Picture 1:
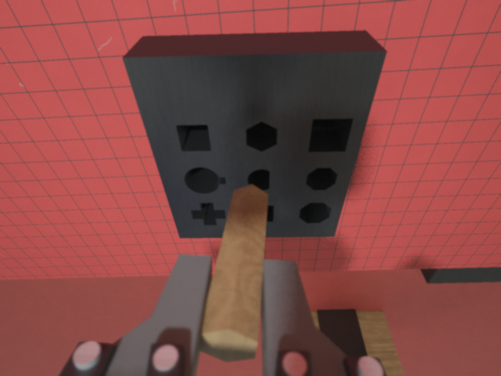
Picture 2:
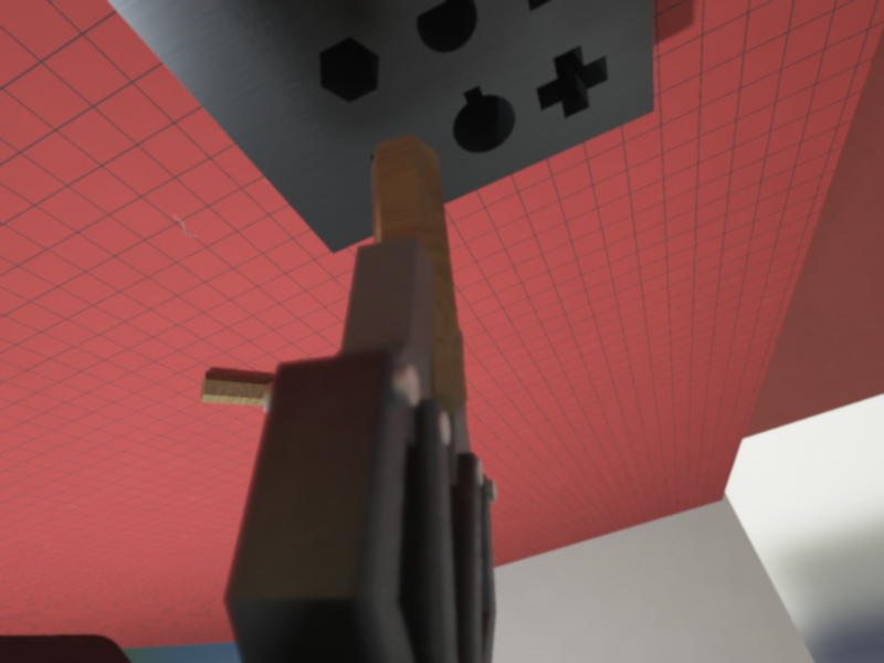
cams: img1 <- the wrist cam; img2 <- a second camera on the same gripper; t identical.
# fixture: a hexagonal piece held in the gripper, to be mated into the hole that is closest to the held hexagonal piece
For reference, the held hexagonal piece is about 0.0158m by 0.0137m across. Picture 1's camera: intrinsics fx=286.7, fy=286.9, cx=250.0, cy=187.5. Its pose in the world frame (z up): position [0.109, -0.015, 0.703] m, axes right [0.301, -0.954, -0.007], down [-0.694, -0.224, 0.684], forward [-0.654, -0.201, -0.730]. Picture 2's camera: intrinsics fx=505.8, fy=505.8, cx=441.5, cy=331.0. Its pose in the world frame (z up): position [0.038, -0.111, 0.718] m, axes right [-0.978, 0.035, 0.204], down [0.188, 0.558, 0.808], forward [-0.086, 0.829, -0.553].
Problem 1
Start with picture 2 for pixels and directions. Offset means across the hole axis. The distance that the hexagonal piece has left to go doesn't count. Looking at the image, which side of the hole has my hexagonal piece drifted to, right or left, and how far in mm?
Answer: Right, 8 mm

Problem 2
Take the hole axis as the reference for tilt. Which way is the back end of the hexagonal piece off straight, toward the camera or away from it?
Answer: Away from the camera, by 7°.

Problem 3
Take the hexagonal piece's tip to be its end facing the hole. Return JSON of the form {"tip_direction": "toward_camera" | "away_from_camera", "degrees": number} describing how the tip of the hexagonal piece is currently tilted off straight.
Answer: {"tip_direction": "toward_camera", "degrees": 7}

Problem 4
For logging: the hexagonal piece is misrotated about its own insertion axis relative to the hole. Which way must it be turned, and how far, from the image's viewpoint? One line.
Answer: counterclockwise 6 degrees

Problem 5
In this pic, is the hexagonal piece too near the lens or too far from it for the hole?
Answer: Too far

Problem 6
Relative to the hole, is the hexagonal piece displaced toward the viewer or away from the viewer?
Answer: Away from the viewer

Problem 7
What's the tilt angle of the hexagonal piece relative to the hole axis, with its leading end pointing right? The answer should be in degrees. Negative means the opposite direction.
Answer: 7

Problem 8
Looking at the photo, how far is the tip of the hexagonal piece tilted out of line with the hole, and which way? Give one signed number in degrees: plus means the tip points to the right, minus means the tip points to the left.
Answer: 7°
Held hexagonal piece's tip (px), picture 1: (250, 200)
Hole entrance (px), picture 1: (261, 137)
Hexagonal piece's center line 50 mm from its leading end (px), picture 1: (232, 315)
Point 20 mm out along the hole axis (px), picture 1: (262, 163)
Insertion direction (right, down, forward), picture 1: [0.01, -0.68, 0.73]
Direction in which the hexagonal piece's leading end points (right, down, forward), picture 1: [0.09, -0.57, 0.82]
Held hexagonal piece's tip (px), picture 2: (404, 161)
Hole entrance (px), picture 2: (349, 71)
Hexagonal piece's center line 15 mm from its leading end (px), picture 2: (408, 213)
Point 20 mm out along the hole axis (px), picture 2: (358, 116)
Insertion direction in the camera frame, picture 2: [-0.20, -0.81, 0.55]
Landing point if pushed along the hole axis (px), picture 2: (382, 77)
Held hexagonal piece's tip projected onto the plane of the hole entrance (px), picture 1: (250, 149)
